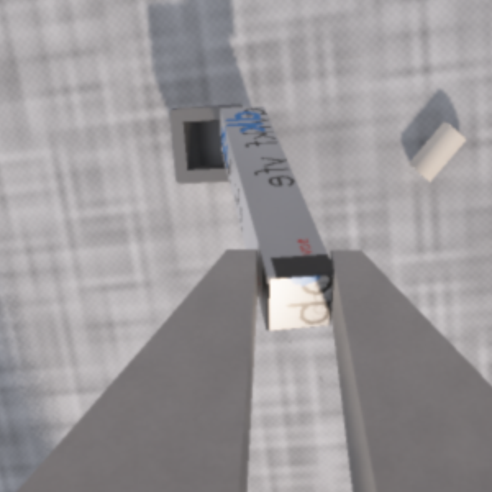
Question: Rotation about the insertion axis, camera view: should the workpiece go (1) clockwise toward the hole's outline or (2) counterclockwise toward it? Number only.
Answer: 2
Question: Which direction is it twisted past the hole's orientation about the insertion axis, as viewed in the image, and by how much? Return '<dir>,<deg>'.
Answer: clockwise,4
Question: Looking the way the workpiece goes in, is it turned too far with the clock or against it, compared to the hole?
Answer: With it
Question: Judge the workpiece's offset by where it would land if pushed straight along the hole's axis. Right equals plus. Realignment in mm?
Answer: -9.2 mm
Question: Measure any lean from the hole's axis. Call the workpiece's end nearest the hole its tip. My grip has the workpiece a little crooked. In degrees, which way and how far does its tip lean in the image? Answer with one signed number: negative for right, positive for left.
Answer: 14°
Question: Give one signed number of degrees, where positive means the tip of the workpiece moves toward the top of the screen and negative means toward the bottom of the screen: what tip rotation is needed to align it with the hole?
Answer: -20
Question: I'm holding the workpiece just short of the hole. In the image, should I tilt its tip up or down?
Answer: Down
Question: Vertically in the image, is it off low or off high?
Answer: High
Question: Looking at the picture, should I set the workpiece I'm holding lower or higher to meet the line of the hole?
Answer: lower
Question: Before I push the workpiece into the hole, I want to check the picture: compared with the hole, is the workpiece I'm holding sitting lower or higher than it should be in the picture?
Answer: higher
